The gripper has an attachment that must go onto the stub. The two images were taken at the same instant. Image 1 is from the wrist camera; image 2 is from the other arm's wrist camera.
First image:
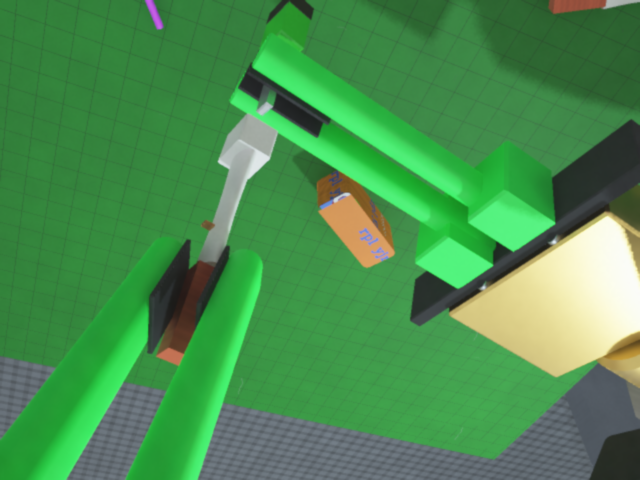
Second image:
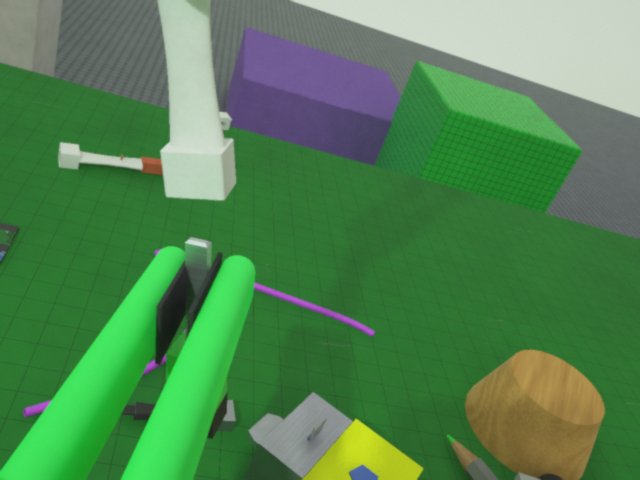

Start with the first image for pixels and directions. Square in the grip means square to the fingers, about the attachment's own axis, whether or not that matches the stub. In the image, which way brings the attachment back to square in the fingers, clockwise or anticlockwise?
anticlockwise
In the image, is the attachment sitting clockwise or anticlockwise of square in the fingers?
clockwise
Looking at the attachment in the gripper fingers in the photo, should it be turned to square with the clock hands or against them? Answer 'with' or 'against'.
against
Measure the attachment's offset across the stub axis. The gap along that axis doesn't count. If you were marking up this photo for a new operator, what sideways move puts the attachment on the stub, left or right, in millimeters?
Right, 1.4 mm
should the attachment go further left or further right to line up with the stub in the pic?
further right
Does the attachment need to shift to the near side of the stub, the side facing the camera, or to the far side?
far
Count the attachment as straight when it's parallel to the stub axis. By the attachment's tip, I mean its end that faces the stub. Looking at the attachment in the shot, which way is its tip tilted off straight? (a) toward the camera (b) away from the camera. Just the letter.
a
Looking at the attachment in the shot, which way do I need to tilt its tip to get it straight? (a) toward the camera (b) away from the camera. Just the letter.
b
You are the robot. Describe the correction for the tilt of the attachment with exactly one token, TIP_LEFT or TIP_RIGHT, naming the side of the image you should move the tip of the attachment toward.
TIP_LEFT
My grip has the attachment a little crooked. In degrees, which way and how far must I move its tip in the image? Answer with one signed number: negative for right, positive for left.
2°
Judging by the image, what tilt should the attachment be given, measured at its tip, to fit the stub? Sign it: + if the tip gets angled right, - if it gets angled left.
-2°
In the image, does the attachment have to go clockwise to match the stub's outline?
Yes.
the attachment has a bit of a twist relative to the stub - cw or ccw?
ccw
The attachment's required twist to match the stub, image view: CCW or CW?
CW
